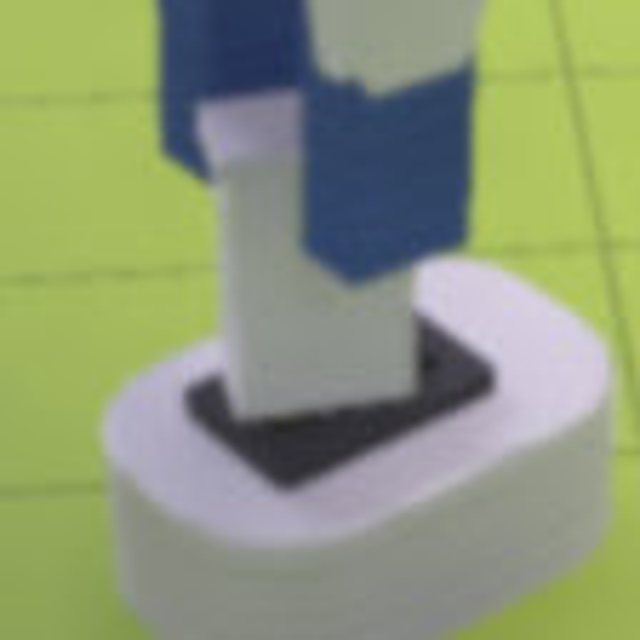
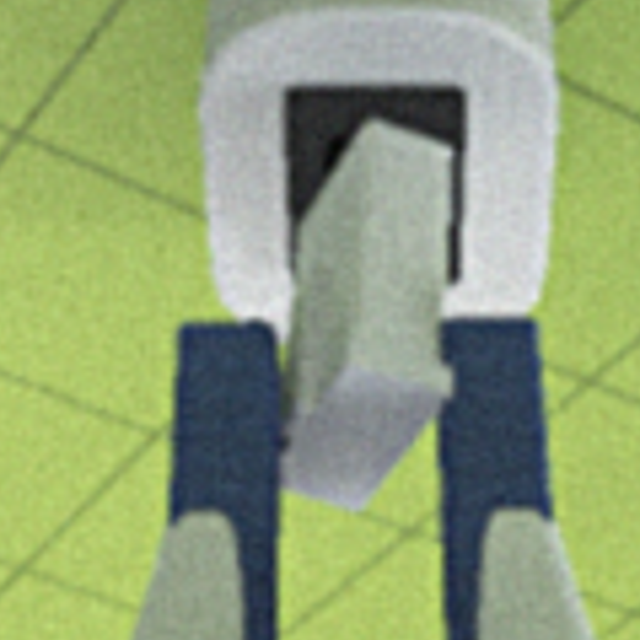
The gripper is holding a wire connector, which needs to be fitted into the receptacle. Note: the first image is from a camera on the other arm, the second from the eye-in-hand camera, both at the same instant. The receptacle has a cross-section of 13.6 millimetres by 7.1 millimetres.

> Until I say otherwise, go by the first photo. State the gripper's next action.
Tilt the wire connector's rear end 2.5° further from the camera, pivoting on its tip. Turn it 24.0° anticlockwise, as seen from its rear end. Move the wire connector 1.6 mm to the right and 1.2 mm further from the camera. Then slide it straight in.

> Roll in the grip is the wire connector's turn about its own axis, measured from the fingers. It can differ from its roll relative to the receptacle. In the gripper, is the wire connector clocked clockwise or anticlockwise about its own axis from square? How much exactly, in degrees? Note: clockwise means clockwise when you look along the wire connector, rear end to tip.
24.1° clockwise
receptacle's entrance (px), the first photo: [340, 378]
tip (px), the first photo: [318, 382]
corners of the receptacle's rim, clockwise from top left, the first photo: [234, 391], [386, 322], [445, 365], [292, 437]
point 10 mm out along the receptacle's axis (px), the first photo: [335, 262]
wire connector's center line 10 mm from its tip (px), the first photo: [316, 268]
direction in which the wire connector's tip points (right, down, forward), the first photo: [-0.05, 0.82, 0.58]
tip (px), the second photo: [373, 188]
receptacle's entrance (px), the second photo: [375, 200]
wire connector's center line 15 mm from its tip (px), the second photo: [361, 351]
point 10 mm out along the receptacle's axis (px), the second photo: [374, 306]
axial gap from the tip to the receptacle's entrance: 0.6 mm
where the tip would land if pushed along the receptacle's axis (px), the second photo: [373, 182]
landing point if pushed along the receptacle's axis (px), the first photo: [319, 389]
